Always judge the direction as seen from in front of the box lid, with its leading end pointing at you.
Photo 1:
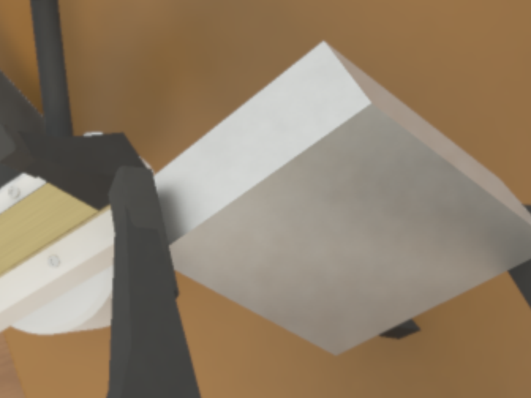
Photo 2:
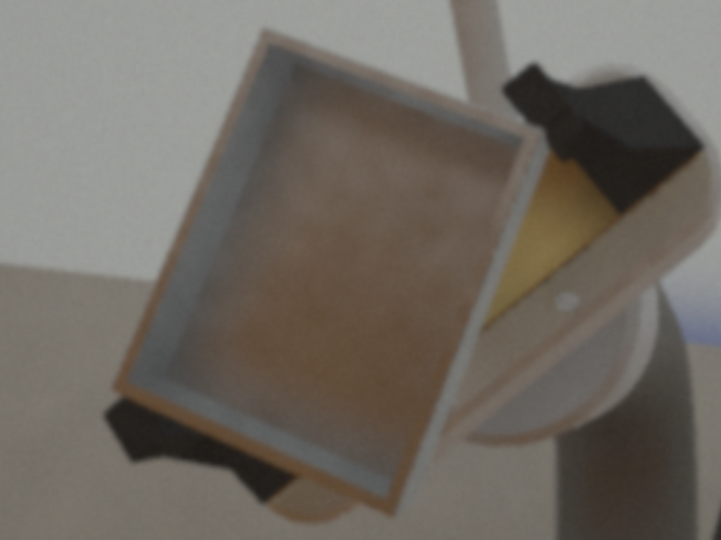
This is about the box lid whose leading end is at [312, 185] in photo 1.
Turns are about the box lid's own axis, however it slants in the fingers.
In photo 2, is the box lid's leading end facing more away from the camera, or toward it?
Toward
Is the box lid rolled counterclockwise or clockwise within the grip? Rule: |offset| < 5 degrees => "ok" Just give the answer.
Counterclockwise
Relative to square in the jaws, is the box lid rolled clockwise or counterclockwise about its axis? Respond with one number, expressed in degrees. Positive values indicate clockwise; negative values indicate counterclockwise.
-30
